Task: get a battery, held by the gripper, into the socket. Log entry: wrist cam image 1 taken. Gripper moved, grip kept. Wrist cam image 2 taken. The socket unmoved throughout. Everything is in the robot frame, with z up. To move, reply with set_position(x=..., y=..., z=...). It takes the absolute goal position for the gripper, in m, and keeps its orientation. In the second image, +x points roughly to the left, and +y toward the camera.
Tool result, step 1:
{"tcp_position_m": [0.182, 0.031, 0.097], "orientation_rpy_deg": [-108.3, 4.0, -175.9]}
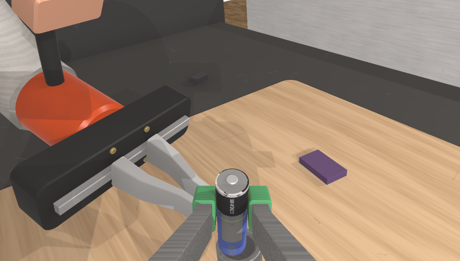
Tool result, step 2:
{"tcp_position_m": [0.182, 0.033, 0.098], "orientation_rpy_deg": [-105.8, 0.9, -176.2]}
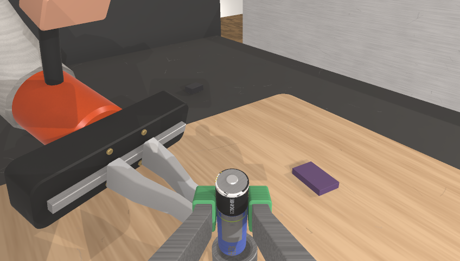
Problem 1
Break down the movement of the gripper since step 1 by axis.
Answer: [0.000, 0.002, 0.001]
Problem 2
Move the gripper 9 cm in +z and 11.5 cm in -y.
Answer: set_position(x=0.182, y=-0.082, z=0.188)
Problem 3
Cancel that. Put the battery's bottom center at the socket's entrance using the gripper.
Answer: set_position(x=0.181, y=0.033, z=0.095)
